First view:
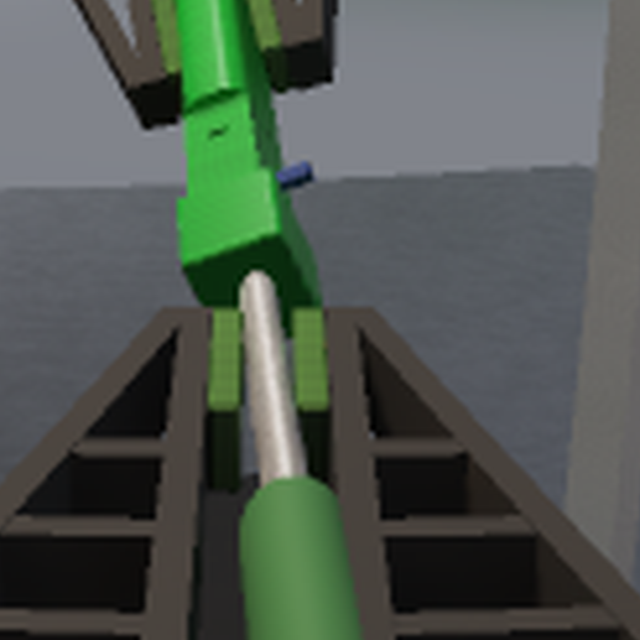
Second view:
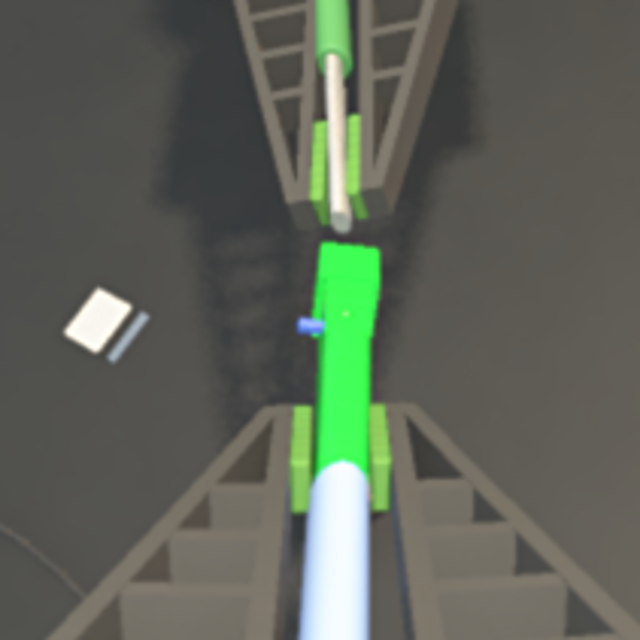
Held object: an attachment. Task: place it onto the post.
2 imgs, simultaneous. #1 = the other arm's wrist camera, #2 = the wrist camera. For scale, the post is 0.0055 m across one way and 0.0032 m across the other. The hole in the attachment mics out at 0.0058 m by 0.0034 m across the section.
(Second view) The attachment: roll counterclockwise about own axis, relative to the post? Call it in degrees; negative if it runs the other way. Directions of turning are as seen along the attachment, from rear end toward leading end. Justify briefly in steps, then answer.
Across its leading end, its midline runs from (317, 272) to (374, 279)
Matched to the post, that would run from (318, 282) to (373, 269)
So it's rolled about 22° clockwise
Answer: -22

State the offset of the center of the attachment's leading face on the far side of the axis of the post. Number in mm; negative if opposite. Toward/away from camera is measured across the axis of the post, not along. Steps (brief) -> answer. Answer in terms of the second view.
The second view: leading end at (346, 276), post at (340, 221)
The first view: leading end at (254, 297), post at (257, 302)
Let g be the gap along the axis, d the offset away from the second view's camera, and s the offset to the right in the second view
s ≈ 0.5 mm
In the second view it looks 9.2 mm out along the axis: 0.71 g + 0.71 d = 9.2
In the first view it looks 0.5 mm out along the axis: 0.36 g - 0.93 d - 0.1 s = 0.5
Solving: g = 9.8 mm, d = 3.2 mm
Answer: 3.2

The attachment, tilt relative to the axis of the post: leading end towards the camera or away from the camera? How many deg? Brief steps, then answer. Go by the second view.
If it were straight, the attachment would be seen about 48° from end-on
It's seen about 31° from end-on
Its rear end leans 48 - 31 = 17° towards the camera, so its leading end points away from the camera
Answer: Away, 17 deg

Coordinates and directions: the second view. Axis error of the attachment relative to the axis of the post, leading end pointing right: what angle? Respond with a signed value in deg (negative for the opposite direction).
2

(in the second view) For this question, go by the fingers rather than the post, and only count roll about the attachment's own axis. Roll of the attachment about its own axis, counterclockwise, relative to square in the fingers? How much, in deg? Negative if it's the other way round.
-8

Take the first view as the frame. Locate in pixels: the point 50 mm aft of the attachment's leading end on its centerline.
(220, 23)

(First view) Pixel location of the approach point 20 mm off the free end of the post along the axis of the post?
(246, 227)

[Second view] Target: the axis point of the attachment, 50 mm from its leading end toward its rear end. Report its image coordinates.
(339, 469)

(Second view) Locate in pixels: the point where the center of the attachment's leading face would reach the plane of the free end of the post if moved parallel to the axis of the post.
(344, 234)

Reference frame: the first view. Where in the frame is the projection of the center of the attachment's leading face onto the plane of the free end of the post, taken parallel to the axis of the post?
(260, 337)
